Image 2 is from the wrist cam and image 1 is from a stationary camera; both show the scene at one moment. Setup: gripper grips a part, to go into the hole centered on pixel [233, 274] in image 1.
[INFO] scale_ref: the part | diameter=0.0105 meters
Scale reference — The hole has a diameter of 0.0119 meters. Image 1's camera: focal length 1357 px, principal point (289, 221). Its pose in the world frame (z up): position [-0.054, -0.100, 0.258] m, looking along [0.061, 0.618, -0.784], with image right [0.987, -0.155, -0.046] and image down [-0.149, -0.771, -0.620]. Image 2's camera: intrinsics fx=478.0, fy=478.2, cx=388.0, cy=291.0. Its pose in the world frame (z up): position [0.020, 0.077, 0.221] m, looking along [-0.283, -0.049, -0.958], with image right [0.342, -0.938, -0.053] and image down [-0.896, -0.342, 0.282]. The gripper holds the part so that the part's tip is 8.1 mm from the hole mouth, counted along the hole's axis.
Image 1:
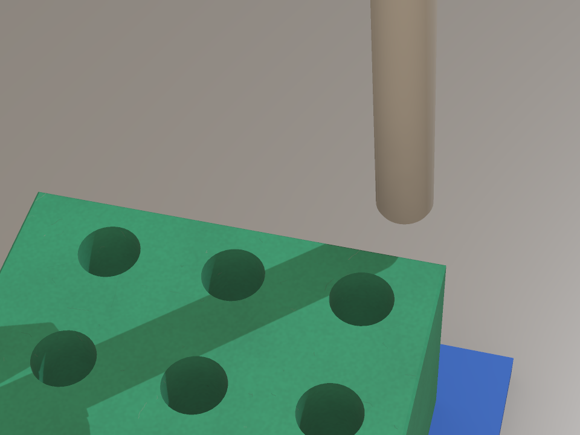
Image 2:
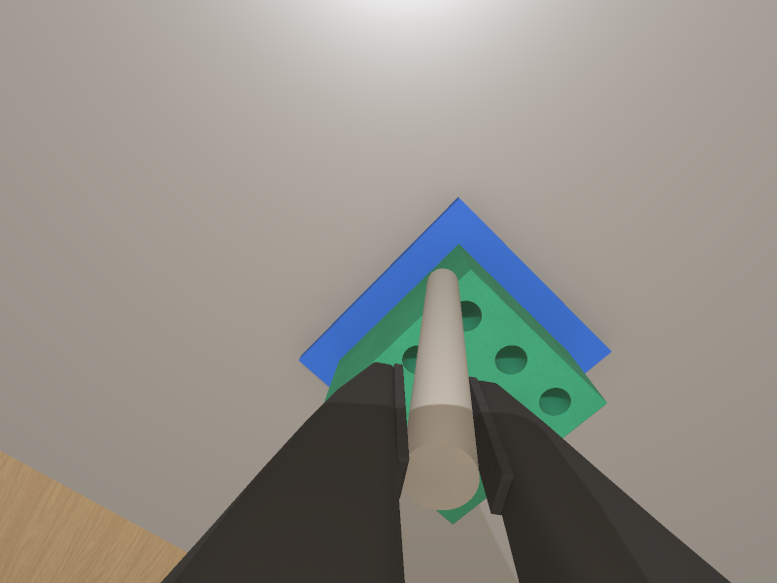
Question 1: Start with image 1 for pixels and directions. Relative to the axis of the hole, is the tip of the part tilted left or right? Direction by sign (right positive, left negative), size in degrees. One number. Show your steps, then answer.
Tip at (404, 205)
30 mm back along its center line: (404, 84)
If it were straight, that would be at (408, 91)
The difference has a component of 3.5 px left
At about 6.01 px/mm, that's 3.5 / 6.01 = 0.6 mm
Its rear end leans asin(0.6 / 30) = 1° that way, so its tip points right
Answer: 1

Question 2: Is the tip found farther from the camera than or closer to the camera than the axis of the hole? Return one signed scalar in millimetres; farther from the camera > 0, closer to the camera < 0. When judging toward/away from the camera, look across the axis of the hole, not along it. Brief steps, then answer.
Image 1: tip at (404, 205), hole at (233, 274)
Image 2: tip at (442, 283), hole at (418, 359)
Let g be the gap along the axis, d the offset away from image 1's camera, and s the offset to the right in image 1
s ≈ 32.2 mm
In image 1 it looks 8.5 mm out along the axis: 0.59 g + 0.8 d - 0.09 s = 8.5
In image 2 it looks -25.8 mm out along the axis: 0.42 g - 0.45 d - 0.79 s = -25.8
Solving: g = 8.0 mm, d = 8.3 mm
Answer: 8.3

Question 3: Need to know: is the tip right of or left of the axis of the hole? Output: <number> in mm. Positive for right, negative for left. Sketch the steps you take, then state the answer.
Tip at (404, 205), hole at (233, 274)
Gap along the axis ≈ 8.1 mm
Pushed straight in, it lands at (403, 232)
Its miss has a component of 172.5 px right
Scale that way ≈ 5.36 px/mm
Offset = 172.5 / 5.36 = 32.2 mm
Answer: 32.2

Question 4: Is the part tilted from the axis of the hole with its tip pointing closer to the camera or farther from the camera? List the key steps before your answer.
Tip at (404, 205)
30 mm back along its center line: (404, 84)
If it were straight, that would be at (408, 91)
The difference has a component of 7.4 px farther from the camera
At about 4.36 px/mm, that's 7.4 / 4.36 = 1.7 mm
Its rear end leans asin(1.7 / 30) = 3° that way, so its tip points closer to the camera
Answer: Closer

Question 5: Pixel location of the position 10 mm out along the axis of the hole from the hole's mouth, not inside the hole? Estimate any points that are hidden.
(228, 241)

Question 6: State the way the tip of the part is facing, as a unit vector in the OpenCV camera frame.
[0.07, 0.66, 0.75]

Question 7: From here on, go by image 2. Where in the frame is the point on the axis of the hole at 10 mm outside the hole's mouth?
(418, 371)

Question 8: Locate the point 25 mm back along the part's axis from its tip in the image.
(442, 305)

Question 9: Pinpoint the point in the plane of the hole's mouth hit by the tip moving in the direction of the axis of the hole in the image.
(441, 276)

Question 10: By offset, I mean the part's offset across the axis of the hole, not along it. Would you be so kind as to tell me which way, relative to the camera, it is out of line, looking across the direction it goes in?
Toward the camera

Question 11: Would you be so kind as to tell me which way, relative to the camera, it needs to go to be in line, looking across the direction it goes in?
Away from the camera

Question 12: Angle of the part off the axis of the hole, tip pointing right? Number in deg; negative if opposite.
3

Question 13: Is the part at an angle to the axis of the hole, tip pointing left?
No
